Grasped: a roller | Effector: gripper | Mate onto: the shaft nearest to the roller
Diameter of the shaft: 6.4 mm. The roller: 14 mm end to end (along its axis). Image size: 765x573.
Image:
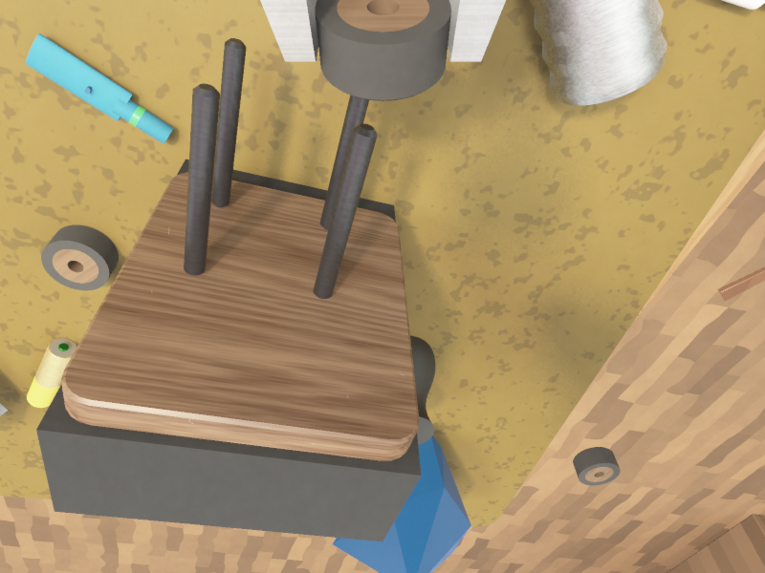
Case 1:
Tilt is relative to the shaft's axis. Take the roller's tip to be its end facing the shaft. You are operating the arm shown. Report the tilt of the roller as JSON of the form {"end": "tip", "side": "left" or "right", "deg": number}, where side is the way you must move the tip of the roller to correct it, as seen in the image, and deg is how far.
{"end": "tip", "side": "left", "deg": 14}
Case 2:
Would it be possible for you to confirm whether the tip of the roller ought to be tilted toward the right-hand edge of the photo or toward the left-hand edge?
It ought to be tilted toward the left-hand edge.
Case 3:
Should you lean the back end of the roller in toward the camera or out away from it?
away
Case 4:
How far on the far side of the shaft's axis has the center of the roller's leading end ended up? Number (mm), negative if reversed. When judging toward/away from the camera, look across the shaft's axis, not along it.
-1.0
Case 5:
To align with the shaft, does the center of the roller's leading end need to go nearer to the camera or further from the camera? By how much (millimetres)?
1.0 mm further
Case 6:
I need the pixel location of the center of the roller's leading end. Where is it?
(383, 64)
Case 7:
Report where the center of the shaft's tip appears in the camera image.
(366, 126)
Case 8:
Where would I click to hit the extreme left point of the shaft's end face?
(359, 124)
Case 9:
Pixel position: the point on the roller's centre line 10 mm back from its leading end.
(383, 23)
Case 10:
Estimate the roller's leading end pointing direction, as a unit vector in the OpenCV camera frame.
[0.00, 0.58, 0.82]
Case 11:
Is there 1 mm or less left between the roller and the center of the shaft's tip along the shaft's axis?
no
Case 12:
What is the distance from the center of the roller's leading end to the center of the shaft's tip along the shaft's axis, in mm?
16.1
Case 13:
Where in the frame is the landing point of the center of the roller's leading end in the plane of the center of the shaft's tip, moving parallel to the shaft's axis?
(366, 128)
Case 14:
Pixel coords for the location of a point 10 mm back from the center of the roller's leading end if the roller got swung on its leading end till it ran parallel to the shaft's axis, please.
(394, 20)
